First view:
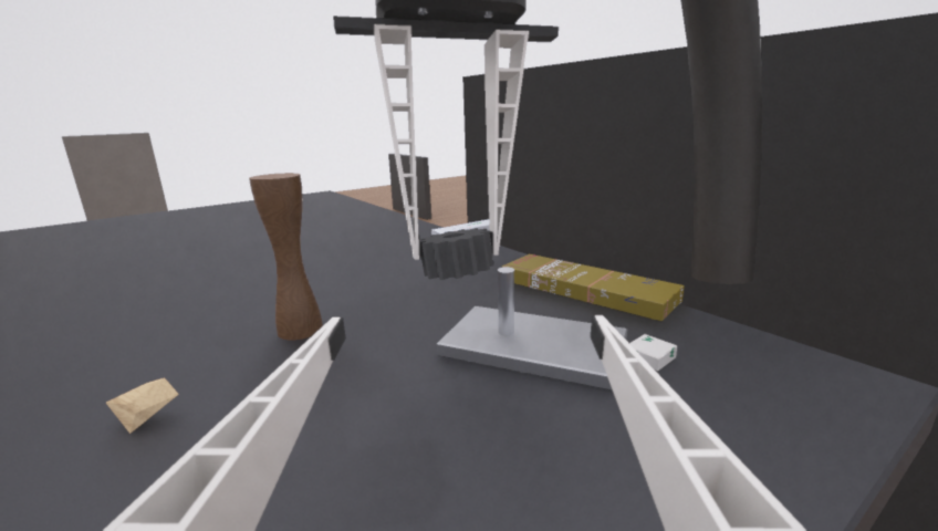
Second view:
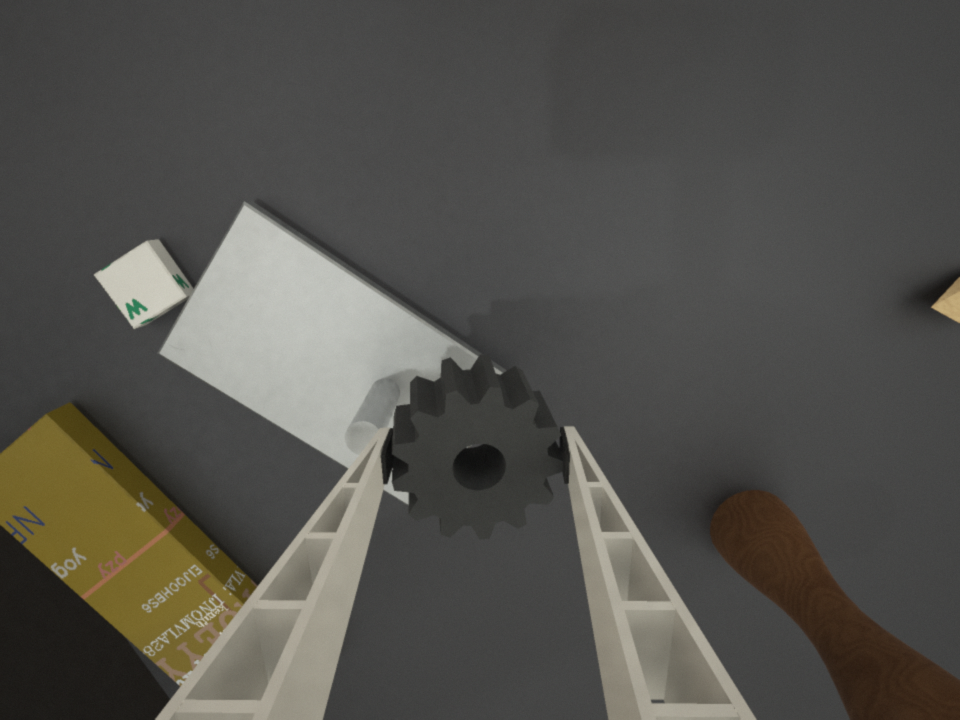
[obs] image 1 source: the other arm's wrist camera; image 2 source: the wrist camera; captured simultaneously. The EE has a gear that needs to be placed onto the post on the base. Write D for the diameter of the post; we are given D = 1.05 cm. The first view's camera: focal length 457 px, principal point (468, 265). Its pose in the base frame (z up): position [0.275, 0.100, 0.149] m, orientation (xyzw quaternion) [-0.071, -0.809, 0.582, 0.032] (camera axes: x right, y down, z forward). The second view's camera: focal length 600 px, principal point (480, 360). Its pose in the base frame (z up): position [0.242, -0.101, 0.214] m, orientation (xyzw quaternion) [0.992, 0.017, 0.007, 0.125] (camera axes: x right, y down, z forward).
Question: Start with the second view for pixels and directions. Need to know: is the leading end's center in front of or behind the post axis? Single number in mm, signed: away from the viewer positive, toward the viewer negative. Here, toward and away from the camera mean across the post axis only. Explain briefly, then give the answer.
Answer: The second view: leading end at (470, 426), post at (363, 438)
The first view: leading end at (459, 269), post at (506, 269)
Let g be the gap along the axis, d the offset away from the second view's camera, and s the offset to the right in the second view
s ≈ 28.3 mm
In the second view it looks -14.8 mm out along the axis: 0.41 g + 0.9 d - 0.18 s = -14.8
In the first view it looks 0.3 mm out along the axis: 0.94 g + 0.33 d = 0.3
Solving: g = 4.9 mm, d = -13.0 mm
=> -13.0
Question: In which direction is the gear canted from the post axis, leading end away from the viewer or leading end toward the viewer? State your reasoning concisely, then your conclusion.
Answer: Leading end at (470, 426)
20 mm back along its center line: (478, 464)
If it were straight, that would be at (470, 456)
The difference has a component of 6.8 px away from the viewer
At about 3.83 px/mm, that's 6.8 / 3.83 = 1.8 mm
Its back end leans asin(1.8 / 20) = 5° that way, so its leading end points toward the viewer
=> Toward
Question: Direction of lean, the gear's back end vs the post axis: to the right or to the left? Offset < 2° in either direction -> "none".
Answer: Right
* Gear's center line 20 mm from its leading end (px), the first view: (454, 237)
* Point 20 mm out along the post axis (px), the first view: (505, 239)
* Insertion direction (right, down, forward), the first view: [0.03, 0.95, 0.32]
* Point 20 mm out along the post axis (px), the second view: (348, 468)
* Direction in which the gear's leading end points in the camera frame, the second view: [-0.11, -0.36, 0.93]
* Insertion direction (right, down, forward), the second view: [-0.01, -0.25, 0.97]
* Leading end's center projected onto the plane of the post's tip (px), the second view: (471, 420)
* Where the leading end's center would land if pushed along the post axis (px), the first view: (459, 277)
